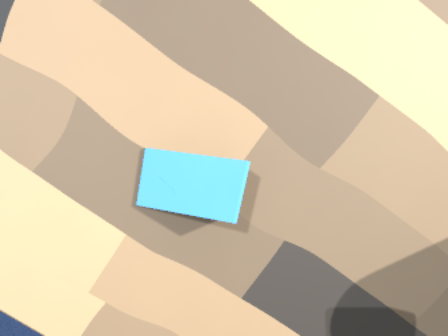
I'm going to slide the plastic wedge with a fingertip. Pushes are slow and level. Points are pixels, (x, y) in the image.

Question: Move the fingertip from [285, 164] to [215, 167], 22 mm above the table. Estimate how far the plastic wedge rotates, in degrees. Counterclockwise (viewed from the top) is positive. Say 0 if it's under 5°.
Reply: 25
